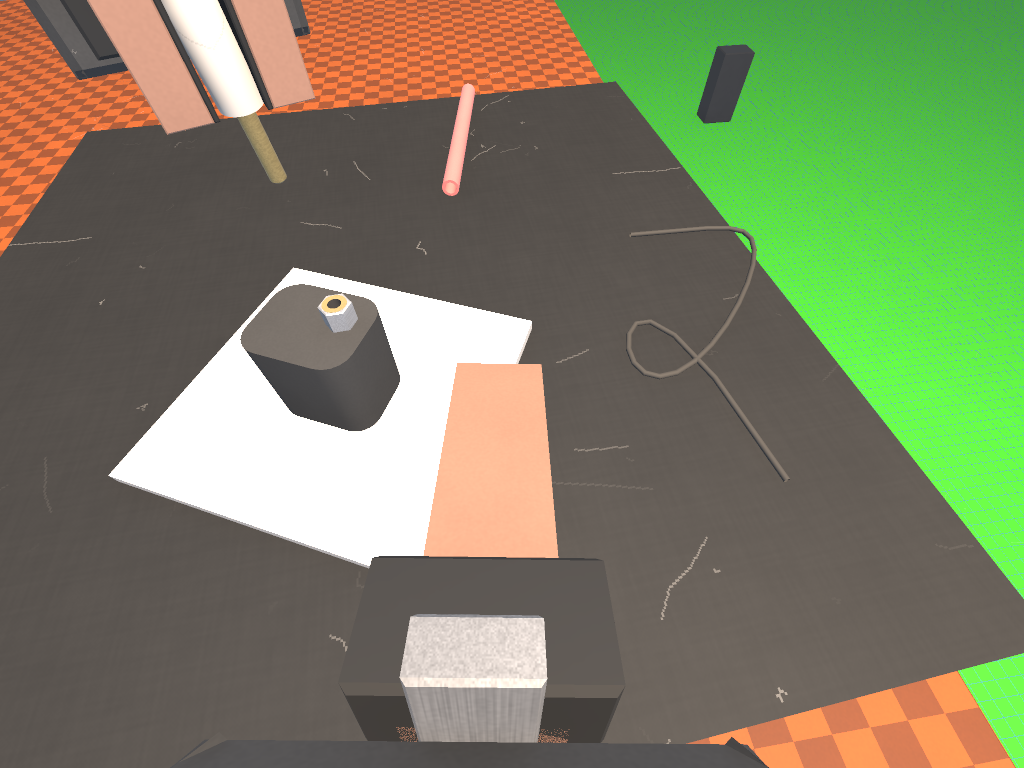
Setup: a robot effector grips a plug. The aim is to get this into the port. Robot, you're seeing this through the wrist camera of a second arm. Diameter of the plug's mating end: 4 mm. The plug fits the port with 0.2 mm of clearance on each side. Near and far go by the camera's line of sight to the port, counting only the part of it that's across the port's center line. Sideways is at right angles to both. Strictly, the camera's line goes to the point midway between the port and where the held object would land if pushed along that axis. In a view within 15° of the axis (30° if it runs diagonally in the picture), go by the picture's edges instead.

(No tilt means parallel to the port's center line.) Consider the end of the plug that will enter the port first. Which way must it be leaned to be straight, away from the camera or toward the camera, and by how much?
Toward the camera, 5°
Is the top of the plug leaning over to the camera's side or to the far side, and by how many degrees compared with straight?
To the camera's side, 5 degrees.
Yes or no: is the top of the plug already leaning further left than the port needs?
yes
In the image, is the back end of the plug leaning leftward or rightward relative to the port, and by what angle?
Leftward, 3°
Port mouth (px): (334, 303)
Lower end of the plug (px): (279, 179)
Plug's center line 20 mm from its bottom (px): (236, 94)
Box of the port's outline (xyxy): [327, 298, 341, 308]
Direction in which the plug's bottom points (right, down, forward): [0.01, 0.50, 0.87]
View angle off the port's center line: 49°
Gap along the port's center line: 41.8 mm
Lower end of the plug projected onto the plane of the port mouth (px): (333, 303)
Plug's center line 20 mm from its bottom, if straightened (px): (239, 89)
